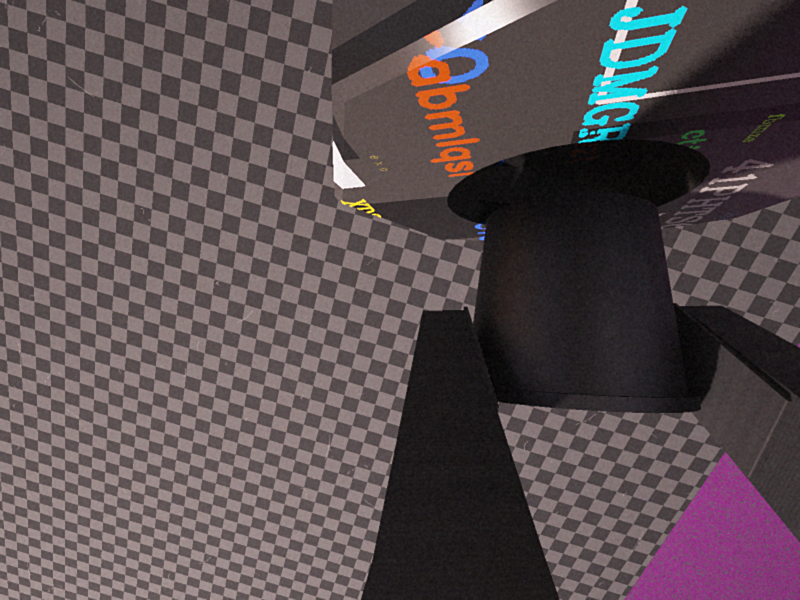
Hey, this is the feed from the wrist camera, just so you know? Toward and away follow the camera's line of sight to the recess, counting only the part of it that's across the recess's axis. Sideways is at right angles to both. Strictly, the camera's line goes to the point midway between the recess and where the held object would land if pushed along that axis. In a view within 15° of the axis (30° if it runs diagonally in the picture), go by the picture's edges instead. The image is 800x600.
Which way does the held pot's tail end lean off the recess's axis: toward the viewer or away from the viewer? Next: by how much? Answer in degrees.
Toward, 1 degree

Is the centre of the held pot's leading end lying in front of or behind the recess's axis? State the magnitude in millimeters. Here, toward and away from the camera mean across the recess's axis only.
Behind, 12 mm

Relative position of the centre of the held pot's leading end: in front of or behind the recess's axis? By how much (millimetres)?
Behind, 12 mm

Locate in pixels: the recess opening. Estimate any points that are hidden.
(566, 195)

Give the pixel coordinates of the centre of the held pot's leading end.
(566, 220)

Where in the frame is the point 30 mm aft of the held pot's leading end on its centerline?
(567, 388)

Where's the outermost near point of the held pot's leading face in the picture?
(565, 193)

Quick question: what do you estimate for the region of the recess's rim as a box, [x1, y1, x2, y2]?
[447, 139, 709, 228]

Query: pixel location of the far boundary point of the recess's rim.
(567, 226)

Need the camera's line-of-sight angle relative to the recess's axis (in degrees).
71 degrees

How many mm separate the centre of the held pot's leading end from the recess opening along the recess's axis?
1 mm

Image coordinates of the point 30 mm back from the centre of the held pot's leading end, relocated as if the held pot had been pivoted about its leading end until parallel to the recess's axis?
(575, 388)

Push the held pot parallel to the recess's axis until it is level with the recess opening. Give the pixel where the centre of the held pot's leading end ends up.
(566, 216)
